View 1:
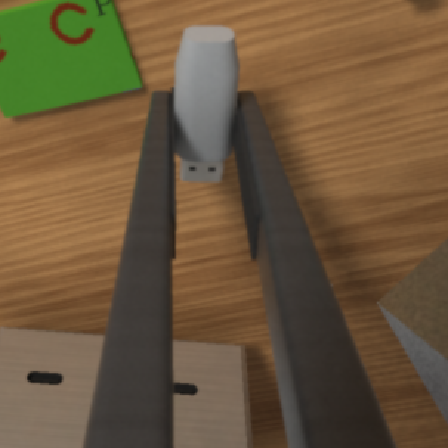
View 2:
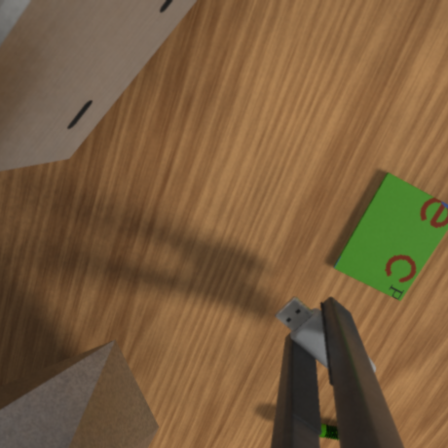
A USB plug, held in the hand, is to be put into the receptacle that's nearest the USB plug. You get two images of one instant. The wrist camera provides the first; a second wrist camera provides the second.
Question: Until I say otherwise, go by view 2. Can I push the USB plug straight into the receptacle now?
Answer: Not yet. Swing the USB plug's rear end 3 degrees toward the bottom of the picture, pivoting on its tip. Roll it 2 degrees clockwise, as seen from its rear end. Shift the USB plug 1.1 mm toward the bottom of the picture and 0.6 mm toward the viewer. Then slide it straight in.
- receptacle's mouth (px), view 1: x=179, y=388
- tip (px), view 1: x=201, y=178
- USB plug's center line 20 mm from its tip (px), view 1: x=205, y=91
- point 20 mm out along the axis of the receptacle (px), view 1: x=186, y=335
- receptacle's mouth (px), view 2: x=79, y=114
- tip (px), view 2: x=284, y=305
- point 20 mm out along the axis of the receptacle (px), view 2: x=148, y=180
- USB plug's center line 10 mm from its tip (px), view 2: x=311, y=328
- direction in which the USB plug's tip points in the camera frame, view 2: [-0.72, -0.64, -0.25]
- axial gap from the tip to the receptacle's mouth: 66.0 mm
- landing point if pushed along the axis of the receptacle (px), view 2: x=84, y=112
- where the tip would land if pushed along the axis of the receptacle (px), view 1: x=176, y=384
